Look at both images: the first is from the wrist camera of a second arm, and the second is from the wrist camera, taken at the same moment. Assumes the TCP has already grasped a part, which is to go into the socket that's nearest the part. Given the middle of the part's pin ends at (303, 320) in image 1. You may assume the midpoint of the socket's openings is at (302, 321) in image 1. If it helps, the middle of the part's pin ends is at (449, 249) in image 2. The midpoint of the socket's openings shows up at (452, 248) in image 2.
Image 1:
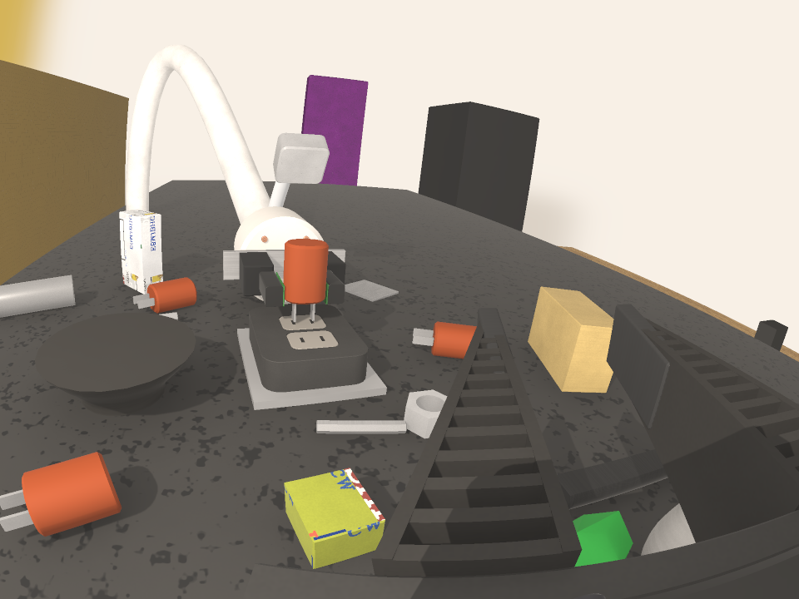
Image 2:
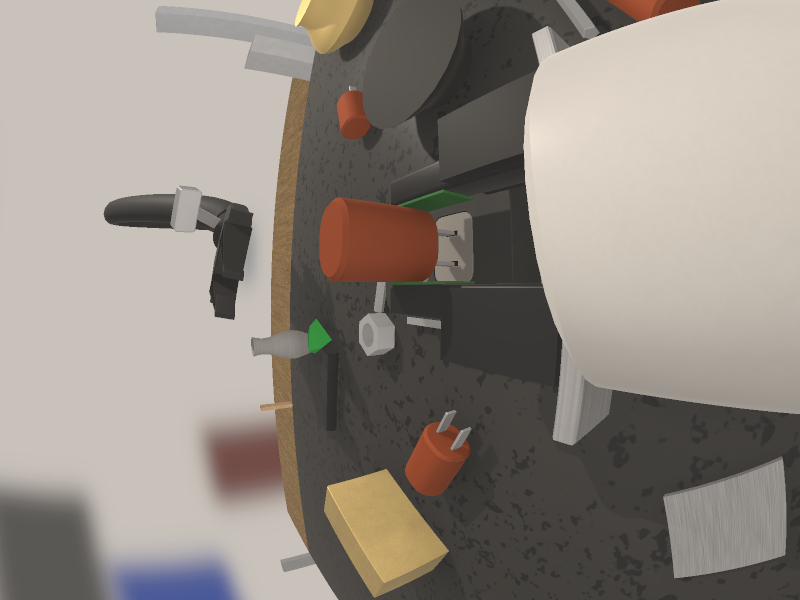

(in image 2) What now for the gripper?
It's lined up and straight, so guide it straight in.

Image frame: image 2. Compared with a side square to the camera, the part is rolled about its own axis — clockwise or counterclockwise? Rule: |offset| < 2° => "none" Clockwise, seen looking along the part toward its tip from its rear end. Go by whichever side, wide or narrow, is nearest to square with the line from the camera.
counterclockwise
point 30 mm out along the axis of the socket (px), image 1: (304, 279)
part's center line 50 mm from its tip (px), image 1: (306, 246)
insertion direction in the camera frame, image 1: [-0.12, 0.94, 0.33]
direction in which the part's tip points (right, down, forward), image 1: [-0.12, 0.94, 0.33]
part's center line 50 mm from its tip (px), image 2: (338, 239)
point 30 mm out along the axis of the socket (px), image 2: (391, 242)
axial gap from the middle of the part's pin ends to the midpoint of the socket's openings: 1.3 mm
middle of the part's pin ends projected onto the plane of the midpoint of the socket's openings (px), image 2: (452, 249)
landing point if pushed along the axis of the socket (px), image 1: (302, 321)

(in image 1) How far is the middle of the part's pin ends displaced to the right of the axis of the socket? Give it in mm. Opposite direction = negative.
0.3
